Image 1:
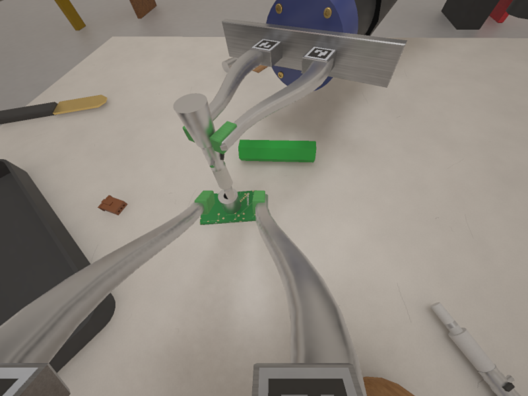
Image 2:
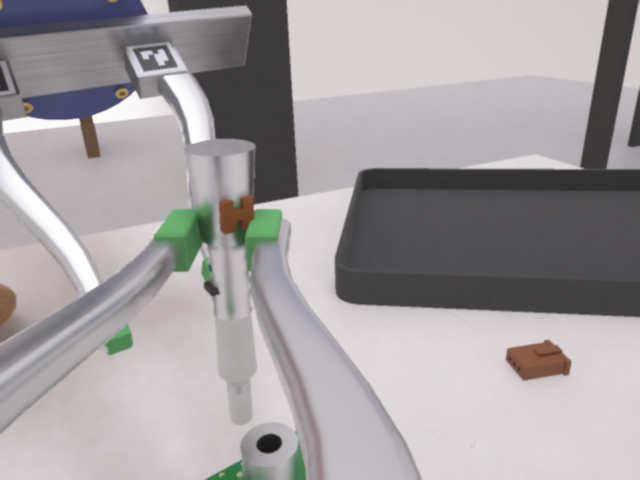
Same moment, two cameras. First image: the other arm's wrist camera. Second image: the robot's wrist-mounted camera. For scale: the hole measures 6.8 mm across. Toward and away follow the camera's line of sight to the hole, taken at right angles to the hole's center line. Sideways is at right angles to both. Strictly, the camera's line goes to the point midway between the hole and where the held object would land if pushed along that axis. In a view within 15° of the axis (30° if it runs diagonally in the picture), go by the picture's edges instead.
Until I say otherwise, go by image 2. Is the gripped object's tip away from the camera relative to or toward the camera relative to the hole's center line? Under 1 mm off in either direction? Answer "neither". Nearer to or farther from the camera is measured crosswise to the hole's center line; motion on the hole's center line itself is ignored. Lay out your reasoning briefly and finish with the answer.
Image 2: tip at (241, 417), hole at (269, 443)
Image 1: tip at (231, 196), hole at (227, 195)
Let g be the gap along the axis, d the offset away from image 2's camera, and s the offset to the right in image 2
s ≈ -6.3 mm
In image 2 it looks 7.4 mm out along the axis: 0.7 g + 0.71 d + 0.02 s = 7.4
In image 1 it looks -1.4 mm out along the axis: 0.58 g - 0.58 d + 0.56 s = -1.4
Solving: g = 7.2 mm, d = 3.5 mm
Answer: Away
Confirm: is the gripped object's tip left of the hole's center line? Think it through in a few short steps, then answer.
Tip at (241, 417), hole at (269, 443)
Gap along the axis ≈ 7.1 mm
Pushed straight in, it lands at (244, 437)
Its miss has a component of 24.2 px left
Scale that way ≈ 3.86 px/mm
Offset = 24.2 / 3.86 = 6.3 mm
Answer: Yes
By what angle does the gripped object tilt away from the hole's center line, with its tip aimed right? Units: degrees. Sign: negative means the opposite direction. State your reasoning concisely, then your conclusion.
Tip at (241, 417)
50 mm back along its center line: (227, 241)
If it were straight, that would be at (218, 241)
The difference has a component of 9.2 px right
At about 4.63 px/mm, that's 9.2 / 4.63 = 2.0 mm
Its tail end leans asin(2.0 / 50) = 2° that way, so its tip points left
Answer: -2
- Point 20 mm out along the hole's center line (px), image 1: (221, 179)
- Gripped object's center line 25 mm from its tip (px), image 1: (221, 173)
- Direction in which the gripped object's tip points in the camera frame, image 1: [0.08, 0.53, 0.85]
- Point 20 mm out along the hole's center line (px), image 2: (262, 382)
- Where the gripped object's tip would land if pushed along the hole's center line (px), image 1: (233, 201)
